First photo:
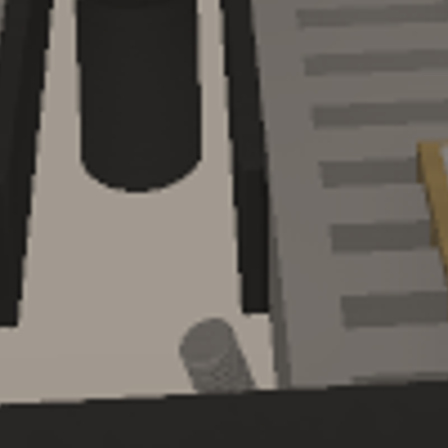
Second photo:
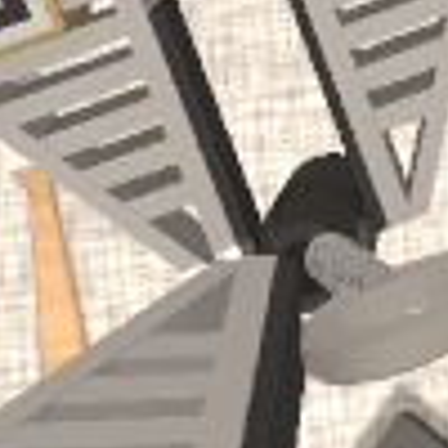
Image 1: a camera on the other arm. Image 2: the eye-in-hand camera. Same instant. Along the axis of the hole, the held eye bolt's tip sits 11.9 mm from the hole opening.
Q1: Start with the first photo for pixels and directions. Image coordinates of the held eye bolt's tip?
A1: (205, 340)
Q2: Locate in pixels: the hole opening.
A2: (142, 158)
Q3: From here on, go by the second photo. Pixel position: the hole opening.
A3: (306, 268)
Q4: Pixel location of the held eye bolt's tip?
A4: (328, 256)
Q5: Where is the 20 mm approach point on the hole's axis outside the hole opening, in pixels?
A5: (281, 327)
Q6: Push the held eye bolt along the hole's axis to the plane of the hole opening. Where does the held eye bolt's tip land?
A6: (338, 227)
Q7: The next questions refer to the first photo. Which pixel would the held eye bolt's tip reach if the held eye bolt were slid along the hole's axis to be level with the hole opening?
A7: (200, 177)
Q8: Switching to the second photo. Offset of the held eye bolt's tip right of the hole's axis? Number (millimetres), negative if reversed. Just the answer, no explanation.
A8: 3
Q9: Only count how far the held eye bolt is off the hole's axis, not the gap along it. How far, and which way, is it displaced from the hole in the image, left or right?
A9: 3 mm right
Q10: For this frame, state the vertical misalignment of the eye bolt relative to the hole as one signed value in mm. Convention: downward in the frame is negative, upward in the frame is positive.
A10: +4 mm
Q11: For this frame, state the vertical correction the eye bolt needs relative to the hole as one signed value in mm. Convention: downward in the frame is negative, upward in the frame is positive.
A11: -4 mm
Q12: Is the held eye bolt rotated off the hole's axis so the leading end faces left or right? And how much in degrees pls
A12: left, 18 degrees
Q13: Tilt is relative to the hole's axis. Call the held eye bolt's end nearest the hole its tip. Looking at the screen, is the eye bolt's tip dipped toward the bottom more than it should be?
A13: Yes
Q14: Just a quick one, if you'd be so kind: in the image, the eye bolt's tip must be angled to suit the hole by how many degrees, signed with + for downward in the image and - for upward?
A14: -2°
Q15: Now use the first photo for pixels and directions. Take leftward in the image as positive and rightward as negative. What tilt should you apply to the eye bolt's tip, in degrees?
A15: -18°
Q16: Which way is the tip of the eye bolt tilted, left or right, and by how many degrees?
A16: Left, 18 degrees
